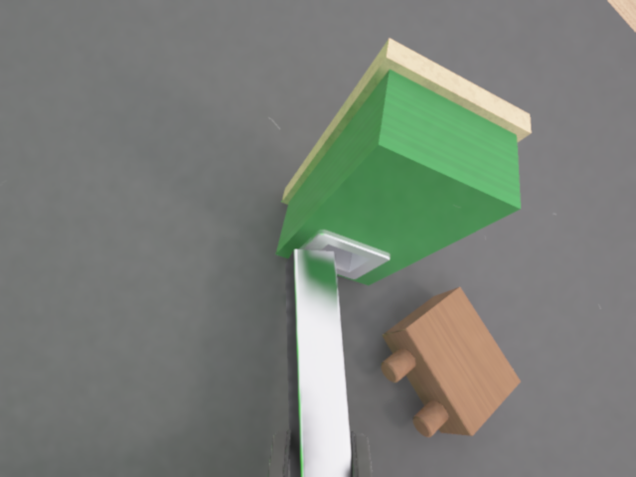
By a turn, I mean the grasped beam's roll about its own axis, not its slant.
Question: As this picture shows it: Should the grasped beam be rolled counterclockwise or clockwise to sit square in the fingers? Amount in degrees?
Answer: counterclockwise, 15.5°

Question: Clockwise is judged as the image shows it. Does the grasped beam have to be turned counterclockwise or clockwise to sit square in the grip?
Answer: counterclockwise
